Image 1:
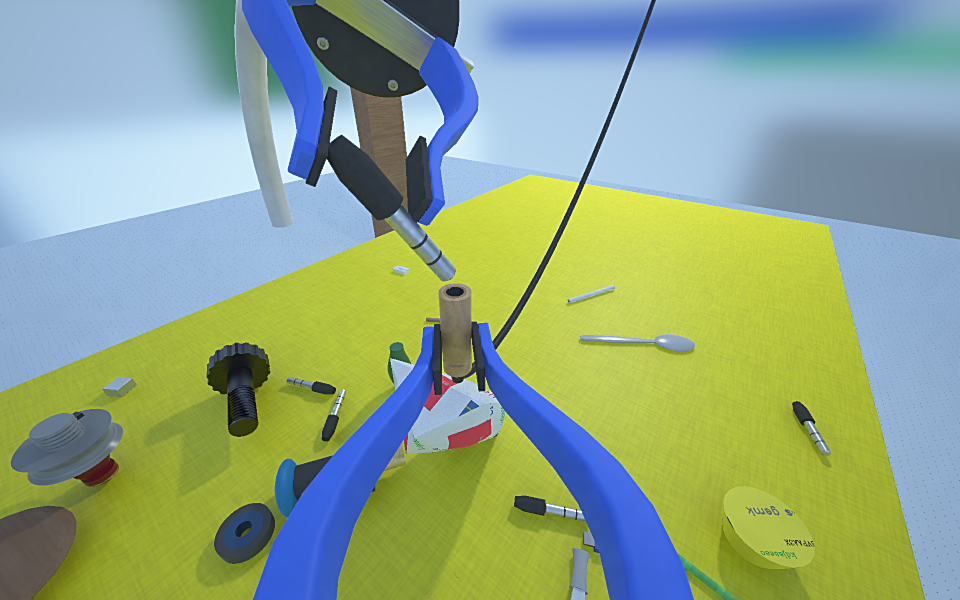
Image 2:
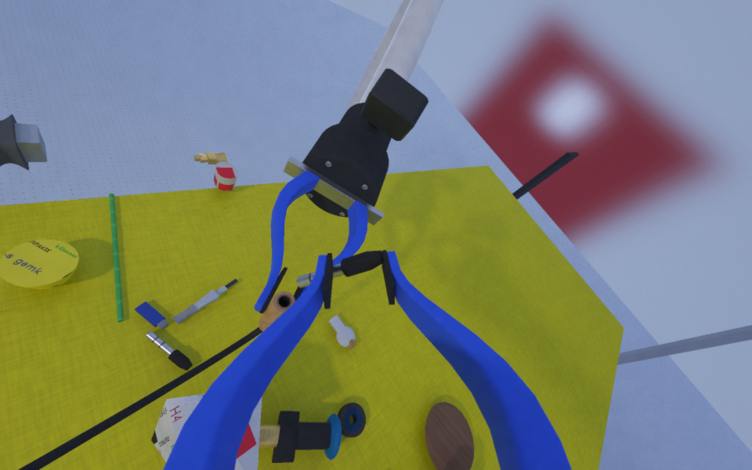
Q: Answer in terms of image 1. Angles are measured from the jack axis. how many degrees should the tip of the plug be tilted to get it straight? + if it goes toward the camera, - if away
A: +11.4°

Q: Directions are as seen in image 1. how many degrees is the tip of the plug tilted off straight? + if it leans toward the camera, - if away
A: -11.4°

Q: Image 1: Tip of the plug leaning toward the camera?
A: No

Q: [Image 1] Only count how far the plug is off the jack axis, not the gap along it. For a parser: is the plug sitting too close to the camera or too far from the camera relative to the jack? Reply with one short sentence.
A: It is too close to the camera.

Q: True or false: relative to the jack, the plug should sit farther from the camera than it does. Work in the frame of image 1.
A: True

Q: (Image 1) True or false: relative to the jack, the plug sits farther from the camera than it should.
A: False

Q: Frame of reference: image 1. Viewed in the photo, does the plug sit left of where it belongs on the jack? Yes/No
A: Yes

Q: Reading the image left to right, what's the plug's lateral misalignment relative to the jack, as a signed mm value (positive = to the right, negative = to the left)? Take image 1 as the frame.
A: -2 mm

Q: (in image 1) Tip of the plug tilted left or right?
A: Right

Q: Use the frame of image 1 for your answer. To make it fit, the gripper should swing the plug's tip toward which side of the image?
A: Left
